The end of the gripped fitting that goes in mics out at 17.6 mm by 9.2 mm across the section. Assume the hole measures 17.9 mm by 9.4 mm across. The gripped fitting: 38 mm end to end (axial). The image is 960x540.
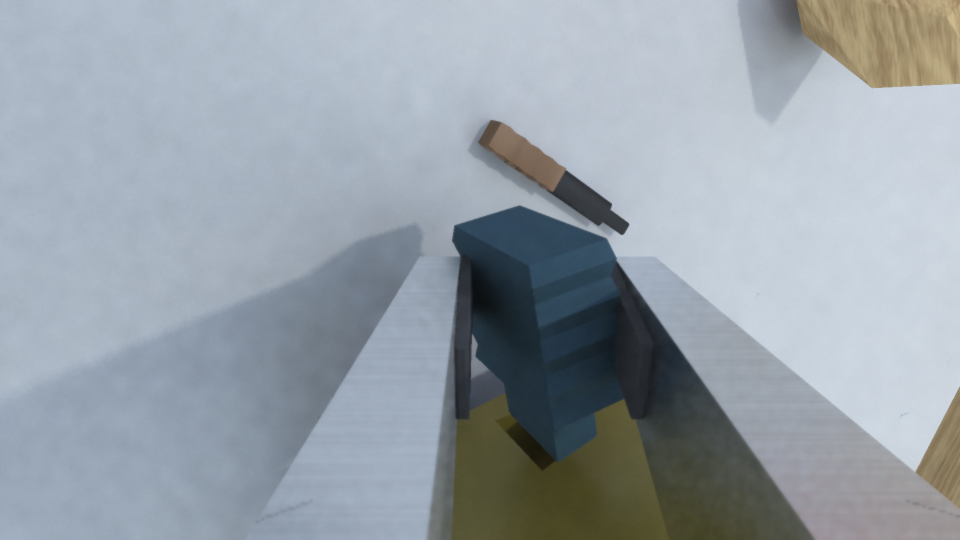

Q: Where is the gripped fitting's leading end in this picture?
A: (554,428)
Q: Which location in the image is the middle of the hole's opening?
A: (537,433)
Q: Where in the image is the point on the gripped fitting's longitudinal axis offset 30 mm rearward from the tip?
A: (530,278)
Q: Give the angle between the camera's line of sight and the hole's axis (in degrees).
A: 48.4°
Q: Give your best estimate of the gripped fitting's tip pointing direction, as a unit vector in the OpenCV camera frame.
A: [0.17, 0.92, 0.36]
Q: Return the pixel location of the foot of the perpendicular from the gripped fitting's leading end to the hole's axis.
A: (532,407)
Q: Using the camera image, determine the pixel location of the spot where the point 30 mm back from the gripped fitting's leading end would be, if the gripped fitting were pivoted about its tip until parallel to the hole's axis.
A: (528,285)
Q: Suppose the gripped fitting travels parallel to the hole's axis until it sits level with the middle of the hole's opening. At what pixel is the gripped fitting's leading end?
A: (558,454)
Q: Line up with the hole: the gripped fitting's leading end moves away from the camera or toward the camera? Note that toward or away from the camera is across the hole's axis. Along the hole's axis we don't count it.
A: Away
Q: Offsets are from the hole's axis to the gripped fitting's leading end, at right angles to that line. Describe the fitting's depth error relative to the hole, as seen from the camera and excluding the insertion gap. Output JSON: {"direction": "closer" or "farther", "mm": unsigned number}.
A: {"direction": "closer", "mm": 7}
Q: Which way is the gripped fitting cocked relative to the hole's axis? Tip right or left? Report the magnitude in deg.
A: Left, 1.0°
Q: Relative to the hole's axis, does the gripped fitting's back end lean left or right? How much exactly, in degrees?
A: Right, 1.0°
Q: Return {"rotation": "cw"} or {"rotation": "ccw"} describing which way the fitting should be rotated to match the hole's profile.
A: {"rotation": "ccw"}
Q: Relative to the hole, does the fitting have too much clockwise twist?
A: Yes.
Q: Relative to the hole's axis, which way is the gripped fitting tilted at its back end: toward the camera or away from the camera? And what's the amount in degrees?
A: Away, 4.6°
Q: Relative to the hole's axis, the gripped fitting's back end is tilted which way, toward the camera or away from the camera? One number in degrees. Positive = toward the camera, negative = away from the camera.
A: -4.6
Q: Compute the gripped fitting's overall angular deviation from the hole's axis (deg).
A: 4.7°
